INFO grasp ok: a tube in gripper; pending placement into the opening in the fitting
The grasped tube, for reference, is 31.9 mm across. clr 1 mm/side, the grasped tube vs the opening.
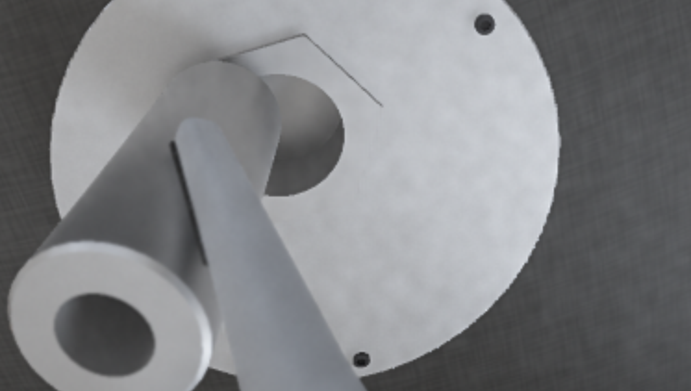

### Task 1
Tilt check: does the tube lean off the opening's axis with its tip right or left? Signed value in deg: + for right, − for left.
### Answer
+3
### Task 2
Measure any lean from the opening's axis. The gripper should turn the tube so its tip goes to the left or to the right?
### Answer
So the tip goes to the left.
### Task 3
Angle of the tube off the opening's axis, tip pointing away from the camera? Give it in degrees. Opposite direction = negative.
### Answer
+1
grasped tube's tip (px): (218, 122)
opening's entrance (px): (277, 137)
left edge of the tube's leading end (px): (158, 106)
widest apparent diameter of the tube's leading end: 125 px
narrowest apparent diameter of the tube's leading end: 116 px
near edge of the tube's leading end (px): (231, 63)
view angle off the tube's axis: 23°
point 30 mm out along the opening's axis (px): (268, 192)
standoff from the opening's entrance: 2.1 mm
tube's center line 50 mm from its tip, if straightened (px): (182, 220)
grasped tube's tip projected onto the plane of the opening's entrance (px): (219, 118)
